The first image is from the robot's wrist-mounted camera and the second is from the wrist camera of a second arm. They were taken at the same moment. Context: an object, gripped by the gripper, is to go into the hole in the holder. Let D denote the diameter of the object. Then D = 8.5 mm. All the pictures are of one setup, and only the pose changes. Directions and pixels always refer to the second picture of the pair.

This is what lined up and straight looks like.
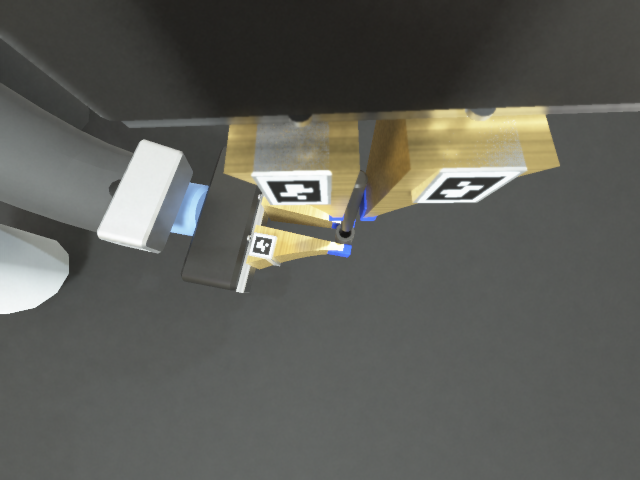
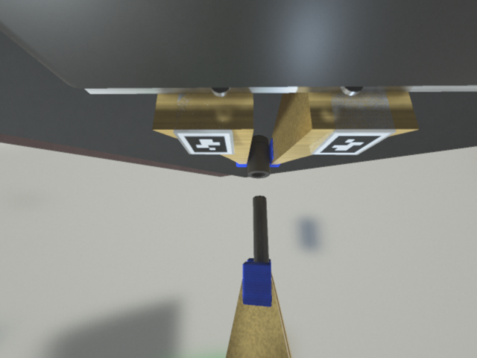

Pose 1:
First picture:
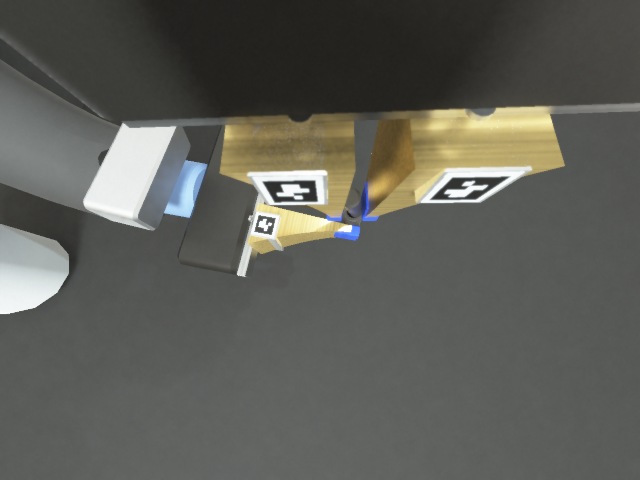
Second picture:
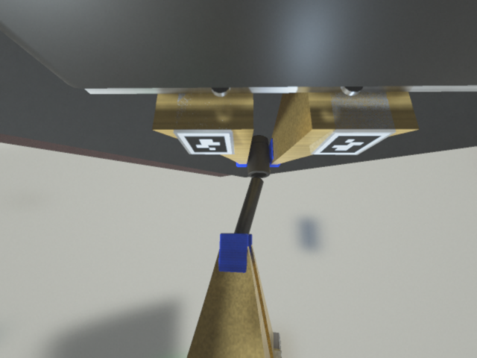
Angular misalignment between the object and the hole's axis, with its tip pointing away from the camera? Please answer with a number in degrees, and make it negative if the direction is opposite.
8

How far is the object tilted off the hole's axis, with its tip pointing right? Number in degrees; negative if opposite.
16

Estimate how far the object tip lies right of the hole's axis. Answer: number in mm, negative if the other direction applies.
-1

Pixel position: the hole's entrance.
[258, 175]

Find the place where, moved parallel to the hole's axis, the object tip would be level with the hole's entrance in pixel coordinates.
[257, 176]

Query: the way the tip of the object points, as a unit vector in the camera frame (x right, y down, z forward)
[0.31, -0.86, 0.40]

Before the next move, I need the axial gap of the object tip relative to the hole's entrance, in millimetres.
2 mm

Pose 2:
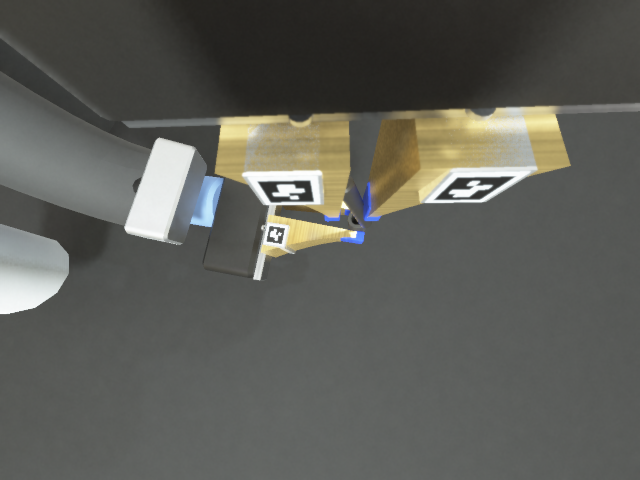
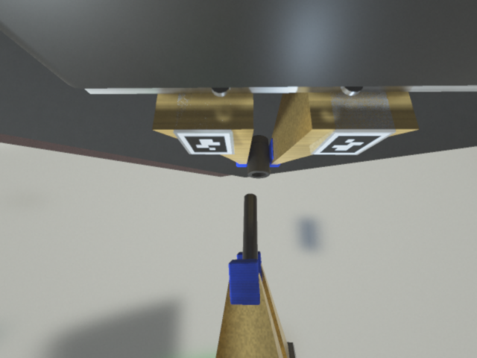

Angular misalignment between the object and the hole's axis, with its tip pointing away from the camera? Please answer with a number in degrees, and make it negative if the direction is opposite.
11

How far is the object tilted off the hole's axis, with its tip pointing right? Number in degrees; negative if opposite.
1

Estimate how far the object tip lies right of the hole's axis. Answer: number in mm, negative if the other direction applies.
-6

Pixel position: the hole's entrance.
[258, 175]

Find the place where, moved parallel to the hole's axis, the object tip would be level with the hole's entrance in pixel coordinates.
[250, 178]

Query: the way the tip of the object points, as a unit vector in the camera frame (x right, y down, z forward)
[0.04, -0.87, 0.50]

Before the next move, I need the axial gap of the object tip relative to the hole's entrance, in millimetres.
12 mm

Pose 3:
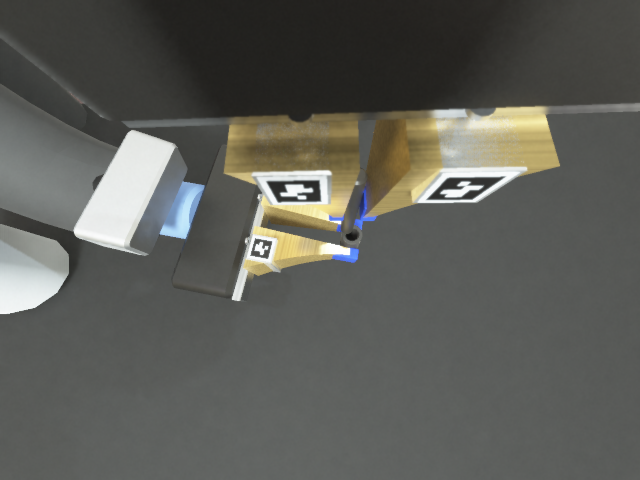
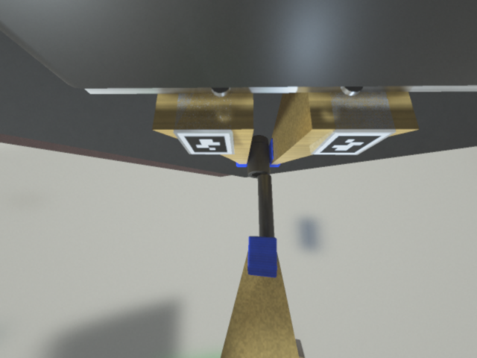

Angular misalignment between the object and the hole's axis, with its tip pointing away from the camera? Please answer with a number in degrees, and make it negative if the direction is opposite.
0

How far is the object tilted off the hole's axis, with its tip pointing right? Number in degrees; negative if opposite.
0

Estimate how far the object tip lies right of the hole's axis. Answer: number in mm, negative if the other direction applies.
3

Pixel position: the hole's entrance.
[258, 175]

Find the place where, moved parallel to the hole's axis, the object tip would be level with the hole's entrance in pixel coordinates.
[264, 172]

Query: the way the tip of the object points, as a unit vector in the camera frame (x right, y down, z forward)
[0.02, -0.95, 0.33]

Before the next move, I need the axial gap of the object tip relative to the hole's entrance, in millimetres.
1 mm
